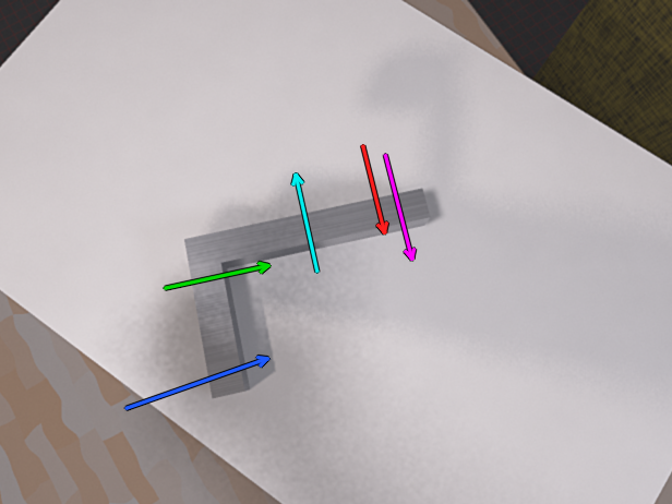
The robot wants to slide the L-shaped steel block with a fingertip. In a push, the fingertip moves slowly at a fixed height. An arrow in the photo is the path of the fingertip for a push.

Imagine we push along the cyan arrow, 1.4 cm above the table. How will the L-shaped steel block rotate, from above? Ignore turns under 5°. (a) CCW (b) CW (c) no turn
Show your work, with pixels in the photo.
The push goes from (317, 271) to (295, 174).
In the photo, it goes mostly up.
The center of mass is at (279, 264).
The push's line passes right of the center of mass.
Pushing up, right of the center of mass, turns it counterclockwise.
Answer: a
